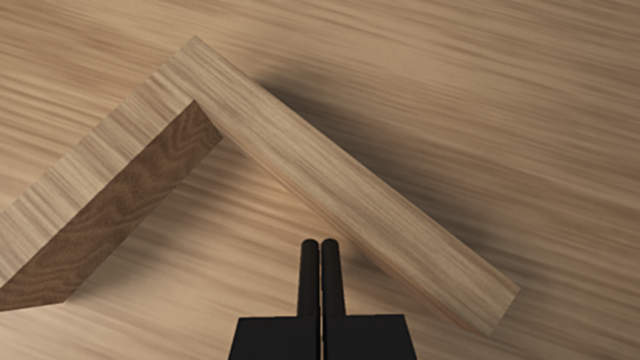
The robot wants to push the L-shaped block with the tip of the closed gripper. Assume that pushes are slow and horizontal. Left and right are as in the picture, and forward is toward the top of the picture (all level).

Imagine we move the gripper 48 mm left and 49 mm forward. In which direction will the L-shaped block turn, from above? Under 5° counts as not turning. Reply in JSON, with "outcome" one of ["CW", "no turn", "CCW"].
{"outcome": "no turn"}

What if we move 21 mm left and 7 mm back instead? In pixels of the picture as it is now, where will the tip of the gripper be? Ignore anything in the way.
(245, 284)
